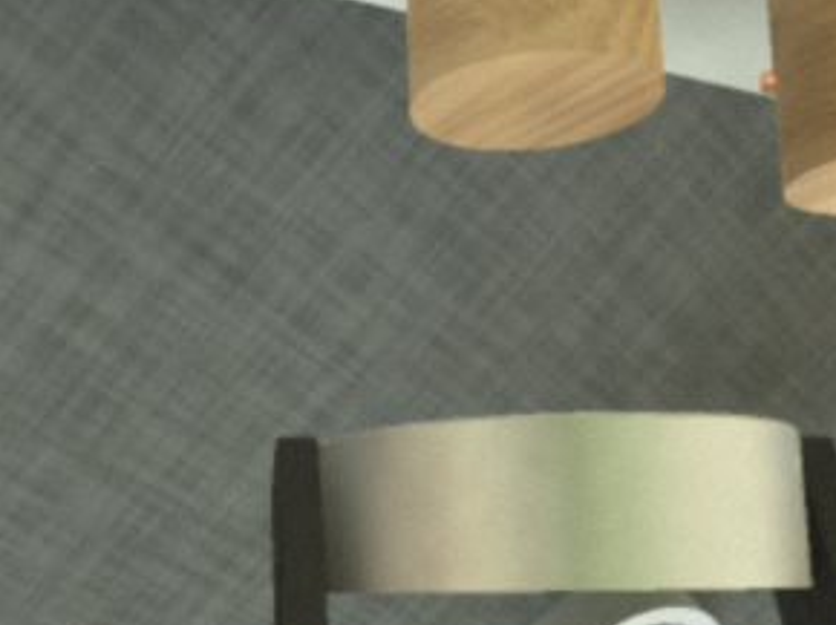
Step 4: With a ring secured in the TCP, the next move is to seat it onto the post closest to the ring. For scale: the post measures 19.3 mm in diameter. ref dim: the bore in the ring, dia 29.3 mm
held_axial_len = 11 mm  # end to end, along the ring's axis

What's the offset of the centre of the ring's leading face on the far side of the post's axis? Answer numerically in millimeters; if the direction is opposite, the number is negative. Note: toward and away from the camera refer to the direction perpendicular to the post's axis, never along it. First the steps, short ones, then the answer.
Leading end at (544, 442), post at (534, 104)
Gap along the axis ≈ 26.1 mm
Pushed straight on, it lands at (528, 124)
Its miss has a component of 18.7 px to the far side
Scale that way ≈ 4.81 px/mm
Offset = 18.7 / 4.81 = 3.9 mm
Final answer: +3.9
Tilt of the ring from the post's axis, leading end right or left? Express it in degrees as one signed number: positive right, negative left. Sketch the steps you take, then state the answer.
Leading end at (544, 442)
10 mm back along its center line: (551, 572)
If it were straight, that would be at (550, 572)
The difference has a component of 0.5 px right
At about 13.58 px/mm, that's 0.5 / 13.58 = 0.0 mm
Its rear end leans asin(0.0 / 10) = 0° that way
Final answer: 0
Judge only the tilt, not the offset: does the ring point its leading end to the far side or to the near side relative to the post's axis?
Near side
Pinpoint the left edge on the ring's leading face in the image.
(316, 451)
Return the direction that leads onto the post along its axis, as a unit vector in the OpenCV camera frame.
[0.00, -0.98, 0.19]
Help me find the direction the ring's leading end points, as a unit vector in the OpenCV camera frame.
[-0.01, -0.99, 0.15]
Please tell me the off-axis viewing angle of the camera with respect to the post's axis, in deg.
67
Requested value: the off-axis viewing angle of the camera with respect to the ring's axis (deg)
84
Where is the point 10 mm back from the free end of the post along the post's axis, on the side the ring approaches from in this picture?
(540, 227)
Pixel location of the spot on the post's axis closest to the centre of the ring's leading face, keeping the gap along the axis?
(551, 434)
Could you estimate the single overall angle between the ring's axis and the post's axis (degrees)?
2
